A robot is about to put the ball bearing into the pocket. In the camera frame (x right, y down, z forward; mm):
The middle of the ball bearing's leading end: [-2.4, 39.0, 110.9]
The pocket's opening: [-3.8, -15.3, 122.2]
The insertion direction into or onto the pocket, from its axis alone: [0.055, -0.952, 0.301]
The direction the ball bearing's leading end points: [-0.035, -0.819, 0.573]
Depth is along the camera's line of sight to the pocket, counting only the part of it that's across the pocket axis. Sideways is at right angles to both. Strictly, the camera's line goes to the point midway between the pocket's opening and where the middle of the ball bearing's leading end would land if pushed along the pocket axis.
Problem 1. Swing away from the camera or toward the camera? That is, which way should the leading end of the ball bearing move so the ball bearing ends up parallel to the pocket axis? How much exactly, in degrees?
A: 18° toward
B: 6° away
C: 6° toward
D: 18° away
A
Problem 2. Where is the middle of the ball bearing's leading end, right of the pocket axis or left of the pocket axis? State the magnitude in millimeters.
right, 5 mm
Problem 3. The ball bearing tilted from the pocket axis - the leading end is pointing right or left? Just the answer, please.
left
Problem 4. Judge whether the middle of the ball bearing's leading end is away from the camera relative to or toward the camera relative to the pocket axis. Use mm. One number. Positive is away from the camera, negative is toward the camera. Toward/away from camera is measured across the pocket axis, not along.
+5
